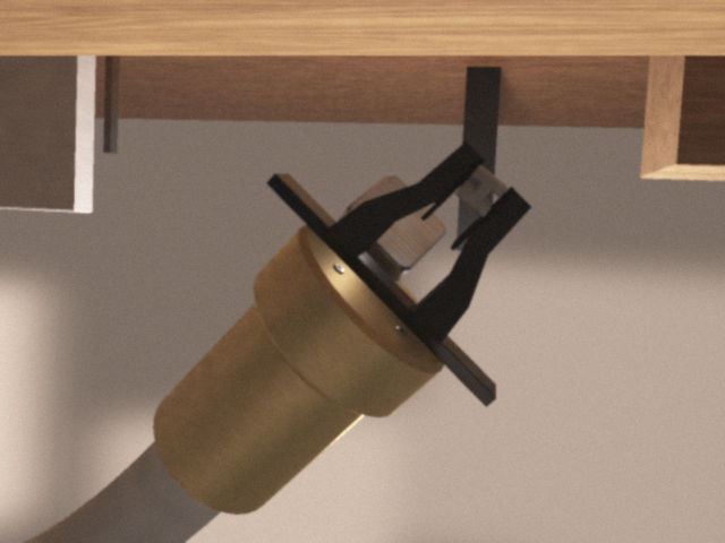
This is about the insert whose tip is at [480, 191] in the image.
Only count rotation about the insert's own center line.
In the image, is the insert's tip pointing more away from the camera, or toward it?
toward
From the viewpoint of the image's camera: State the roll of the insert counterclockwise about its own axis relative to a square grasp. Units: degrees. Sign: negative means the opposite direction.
5
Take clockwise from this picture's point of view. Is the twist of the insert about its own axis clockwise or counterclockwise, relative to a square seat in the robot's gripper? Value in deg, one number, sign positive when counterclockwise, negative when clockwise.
5
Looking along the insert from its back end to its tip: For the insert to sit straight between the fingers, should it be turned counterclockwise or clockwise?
counterclockwise
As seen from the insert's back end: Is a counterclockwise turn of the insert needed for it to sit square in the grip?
yes
